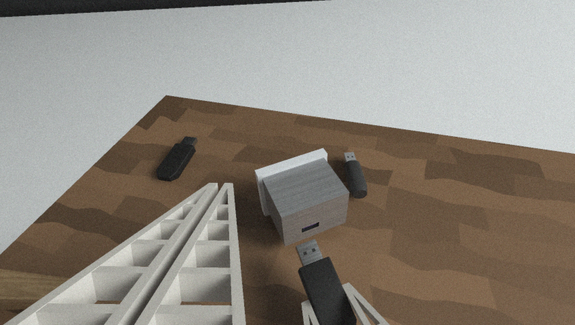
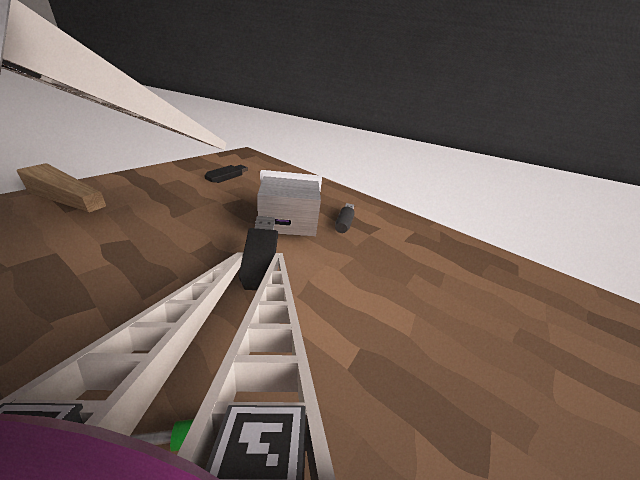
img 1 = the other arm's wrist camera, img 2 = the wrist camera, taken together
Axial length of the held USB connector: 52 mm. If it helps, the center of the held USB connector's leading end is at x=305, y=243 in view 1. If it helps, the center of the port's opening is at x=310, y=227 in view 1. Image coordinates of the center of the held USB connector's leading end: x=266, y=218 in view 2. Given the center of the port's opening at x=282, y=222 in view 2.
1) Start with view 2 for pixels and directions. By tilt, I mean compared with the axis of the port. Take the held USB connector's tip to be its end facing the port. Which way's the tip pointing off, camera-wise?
Toward the camera.
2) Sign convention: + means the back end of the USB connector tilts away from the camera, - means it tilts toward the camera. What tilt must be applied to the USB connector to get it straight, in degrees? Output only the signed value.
-18.3
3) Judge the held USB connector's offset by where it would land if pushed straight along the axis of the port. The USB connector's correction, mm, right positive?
12.0 mm
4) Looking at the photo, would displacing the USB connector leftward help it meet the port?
No
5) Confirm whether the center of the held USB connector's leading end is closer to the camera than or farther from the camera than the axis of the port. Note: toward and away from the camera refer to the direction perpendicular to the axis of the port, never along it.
closer
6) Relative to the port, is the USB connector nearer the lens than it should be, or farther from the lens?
Nearer
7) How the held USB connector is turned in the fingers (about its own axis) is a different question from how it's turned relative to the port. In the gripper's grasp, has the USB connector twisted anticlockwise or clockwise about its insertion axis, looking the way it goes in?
Clockwise
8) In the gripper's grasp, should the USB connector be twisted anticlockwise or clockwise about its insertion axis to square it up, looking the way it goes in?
Anticlockwise
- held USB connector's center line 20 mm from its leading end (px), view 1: x=319, y=277
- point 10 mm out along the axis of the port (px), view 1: x=317, y=239
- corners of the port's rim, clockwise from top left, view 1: x=301, y=228, x=319, y=221, x=319, y=226, x=301, y=232
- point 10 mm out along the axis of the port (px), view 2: x=281, y=229
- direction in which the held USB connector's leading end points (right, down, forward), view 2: [0.01, -0.80, 0.60]
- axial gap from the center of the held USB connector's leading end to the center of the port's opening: 15.6 mm
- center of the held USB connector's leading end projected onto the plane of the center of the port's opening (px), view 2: x=268, y=207
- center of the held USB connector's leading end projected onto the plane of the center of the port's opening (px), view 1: x=294, y=222
